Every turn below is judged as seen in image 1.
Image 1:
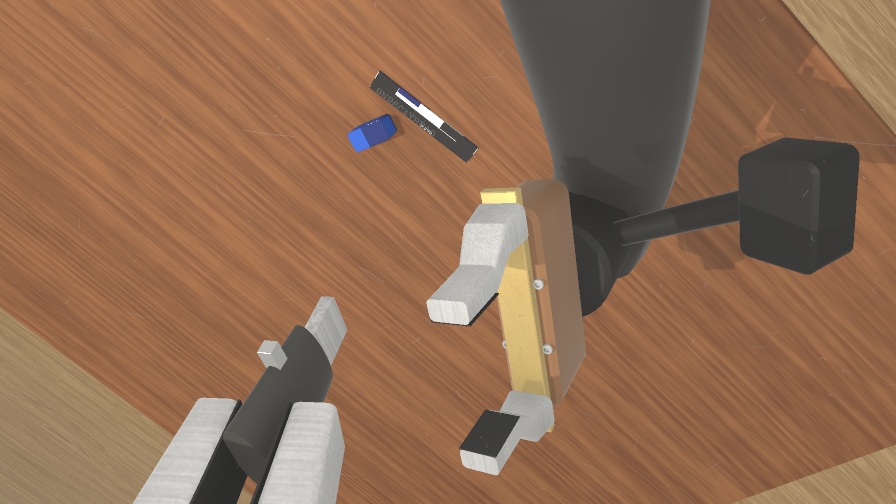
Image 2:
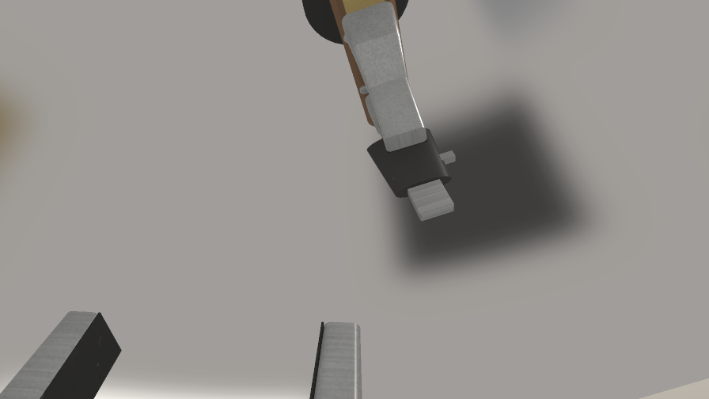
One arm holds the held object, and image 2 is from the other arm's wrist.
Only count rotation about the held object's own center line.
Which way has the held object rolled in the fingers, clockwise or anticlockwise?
Anticlockwise

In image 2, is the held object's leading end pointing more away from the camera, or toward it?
Toward
